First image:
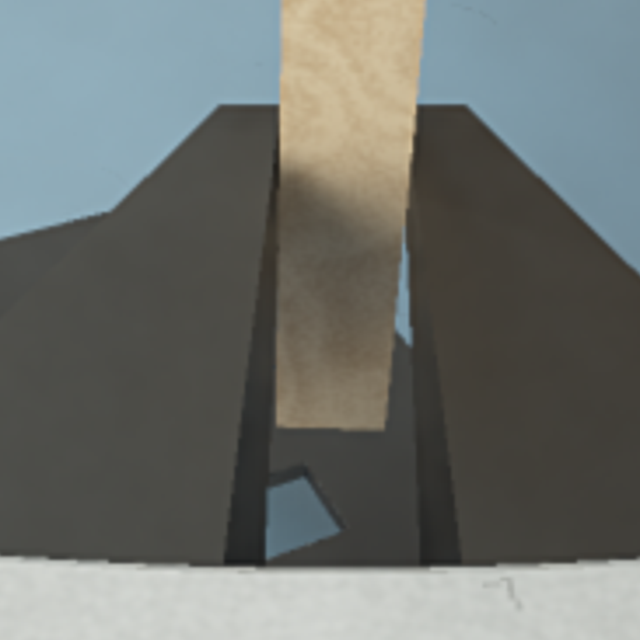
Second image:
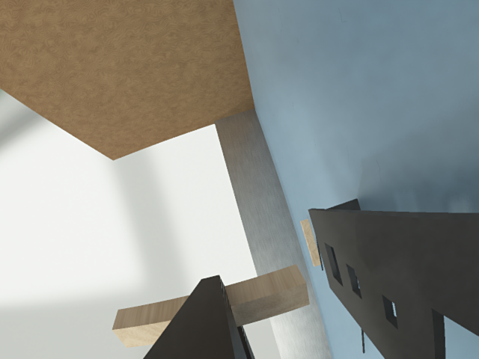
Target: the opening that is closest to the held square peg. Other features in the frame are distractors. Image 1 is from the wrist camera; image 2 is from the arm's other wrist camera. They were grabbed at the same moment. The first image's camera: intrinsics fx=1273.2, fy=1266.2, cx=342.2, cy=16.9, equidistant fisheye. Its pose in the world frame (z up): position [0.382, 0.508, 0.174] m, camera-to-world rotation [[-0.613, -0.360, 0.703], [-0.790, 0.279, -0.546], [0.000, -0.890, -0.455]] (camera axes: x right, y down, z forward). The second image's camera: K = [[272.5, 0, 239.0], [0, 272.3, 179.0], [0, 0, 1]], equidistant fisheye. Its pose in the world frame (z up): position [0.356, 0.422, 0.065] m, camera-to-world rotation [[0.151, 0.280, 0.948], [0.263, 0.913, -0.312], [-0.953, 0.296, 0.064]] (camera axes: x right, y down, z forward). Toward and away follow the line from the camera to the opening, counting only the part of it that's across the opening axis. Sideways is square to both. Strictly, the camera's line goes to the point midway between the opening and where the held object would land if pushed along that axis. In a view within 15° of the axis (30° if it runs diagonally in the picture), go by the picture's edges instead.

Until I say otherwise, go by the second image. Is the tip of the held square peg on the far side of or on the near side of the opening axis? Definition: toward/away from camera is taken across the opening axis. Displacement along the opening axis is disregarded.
Near side

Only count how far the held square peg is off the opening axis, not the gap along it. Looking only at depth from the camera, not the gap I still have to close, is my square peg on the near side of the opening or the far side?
It's on the near side.

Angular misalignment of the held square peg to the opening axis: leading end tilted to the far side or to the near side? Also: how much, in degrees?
Far side, 5°

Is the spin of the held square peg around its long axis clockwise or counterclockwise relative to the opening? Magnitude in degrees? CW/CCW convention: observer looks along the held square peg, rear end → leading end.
Clockwise, 27°

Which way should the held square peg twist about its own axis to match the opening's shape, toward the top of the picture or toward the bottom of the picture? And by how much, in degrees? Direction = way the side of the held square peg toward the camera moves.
Up, 27°
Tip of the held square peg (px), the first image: [330, 388]
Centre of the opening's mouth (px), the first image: [279, 510]
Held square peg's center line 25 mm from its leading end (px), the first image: [338, 247]
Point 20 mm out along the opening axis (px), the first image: [274, 411]
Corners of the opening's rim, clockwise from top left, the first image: [213, 492], [304, 462], [347, 528], [253, 562]
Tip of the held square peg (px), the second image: [303, 284]
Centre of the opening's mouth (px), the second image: [353, 281]
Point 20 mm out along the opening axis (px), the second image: [312, 295]
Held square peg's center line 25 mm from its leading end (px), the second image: [247, 301]
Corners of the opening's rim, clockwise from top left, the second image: [346, 263], [355, 270], [361, 299], [352, 290]
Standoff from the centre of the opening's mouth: 23 mm
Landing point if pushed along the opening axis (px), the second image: [351, 267]
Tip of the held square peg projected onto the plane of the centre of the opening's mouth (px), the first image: [331, 501]

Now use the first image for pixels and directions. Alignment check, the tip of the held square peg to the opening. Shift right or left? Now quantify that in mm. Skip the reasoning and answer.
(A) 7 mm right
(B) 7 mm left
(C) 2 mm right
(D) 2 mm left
B

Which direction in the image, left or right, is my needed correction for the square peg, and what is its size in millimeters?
Left, 7 mm

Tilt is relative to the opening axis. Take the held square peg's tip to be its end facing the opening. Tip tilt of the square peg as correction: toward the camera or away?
As correction, the tip should be tilted 5° toward the camera.

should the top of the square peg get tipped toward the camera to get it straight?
no
